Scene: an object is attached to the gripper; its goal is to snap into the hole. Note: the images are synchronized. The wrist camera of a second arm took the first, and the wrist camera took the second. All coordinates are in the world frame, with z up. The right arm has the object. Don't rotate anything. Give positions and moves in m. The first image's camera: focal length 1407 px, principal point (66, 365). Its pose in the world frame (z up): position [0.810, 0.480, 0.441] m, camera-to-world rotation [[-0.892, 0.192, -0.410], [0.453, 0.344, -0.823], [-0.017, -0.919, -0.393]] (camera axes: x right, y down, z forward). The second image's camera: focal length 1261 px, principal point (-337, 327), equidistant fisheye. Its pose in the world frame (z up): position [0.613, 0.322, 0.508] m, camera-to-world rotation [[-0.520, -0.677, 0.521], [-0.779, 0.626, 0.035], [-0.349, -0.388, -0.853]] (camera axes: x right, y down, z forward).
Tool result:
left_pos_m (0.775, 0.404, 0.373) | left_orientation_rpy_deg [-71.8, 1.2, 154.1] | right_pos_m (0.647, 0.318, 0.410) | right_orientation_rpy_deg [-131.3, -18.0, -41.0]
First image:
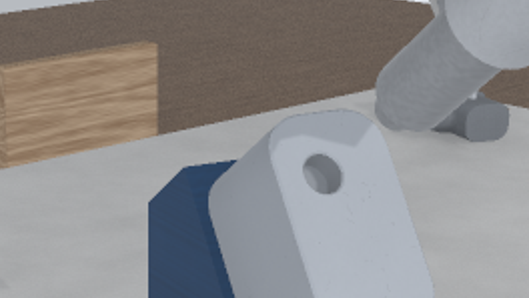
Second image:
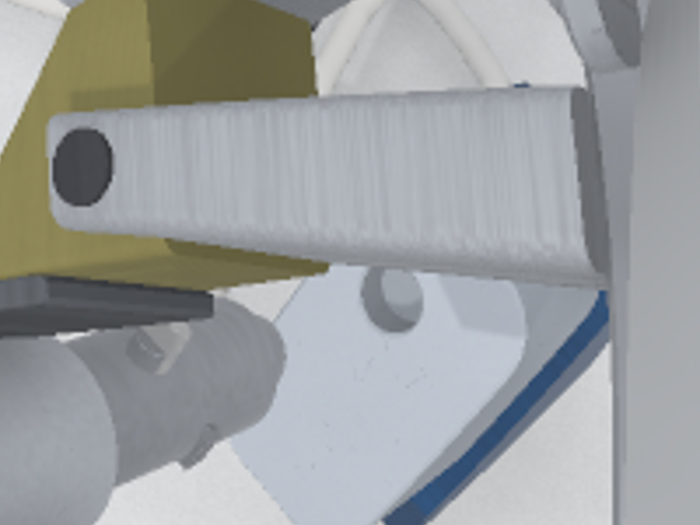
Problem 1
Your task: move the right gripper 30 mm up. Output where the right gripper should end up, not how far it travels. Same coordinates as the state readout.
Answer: (0.647, 0.318, 0.440)
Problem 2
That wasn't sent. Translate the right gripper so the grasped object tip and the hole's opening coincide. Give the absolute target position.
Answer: (0.644, 0.295, 0.393)
